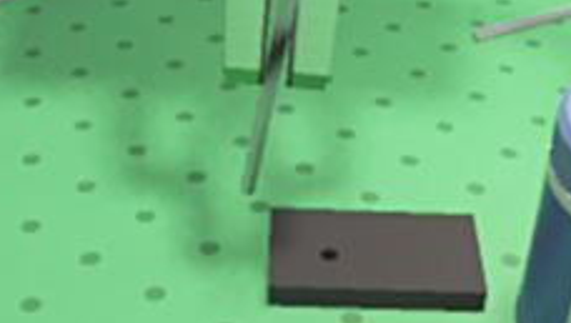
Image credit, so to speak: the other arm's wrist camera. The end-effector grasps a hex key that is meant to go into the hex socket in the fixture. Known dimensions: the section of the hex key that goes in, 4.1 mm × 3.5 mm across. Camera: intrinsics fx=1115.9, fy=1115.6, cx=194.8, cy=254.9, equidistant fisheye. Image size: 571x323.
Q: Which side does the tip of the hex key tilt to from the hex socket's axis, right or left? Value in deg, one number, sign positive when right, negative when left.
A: -10

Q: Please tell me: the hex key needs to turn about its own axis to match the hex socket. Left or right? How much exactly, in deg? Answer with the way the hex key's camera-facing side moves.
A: Unclear from this view: probably between 31° left and 21° right. I'd look again from closer, or from another side.

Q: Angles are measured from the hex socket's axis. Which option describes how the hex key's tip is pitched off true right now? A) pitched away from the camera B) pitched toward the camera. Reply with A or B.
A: B

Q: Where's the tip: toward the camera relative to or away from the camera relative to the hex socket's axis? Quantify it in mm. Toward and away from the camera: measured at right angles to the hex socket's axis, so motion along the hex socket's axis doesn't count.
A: Away, 6 mm

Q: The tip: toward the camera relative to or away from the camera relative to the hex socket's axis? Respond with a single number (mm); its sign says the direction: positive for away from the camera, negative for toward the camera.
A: 6

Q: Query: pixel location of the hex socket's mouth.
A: (328, 254)

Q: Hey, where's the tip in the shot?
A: (246, 191)

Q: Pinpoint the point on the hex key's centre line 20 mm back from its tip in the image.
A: (262, 117)

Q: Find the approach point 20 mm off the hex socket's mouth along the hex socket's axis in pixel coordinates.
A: (333, 187)

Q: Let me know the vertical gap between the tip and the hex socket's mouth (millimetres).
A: 13 mm

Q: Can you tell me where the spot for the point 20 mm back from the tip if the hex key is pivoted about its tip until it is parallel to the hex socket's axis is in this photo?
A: (247, 120)

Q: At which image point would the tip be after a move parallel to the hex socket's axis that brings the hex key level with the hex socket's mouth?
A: (246, 233)

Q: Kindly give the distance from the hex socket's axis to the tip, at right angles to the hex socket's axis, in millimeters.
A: 21 mm
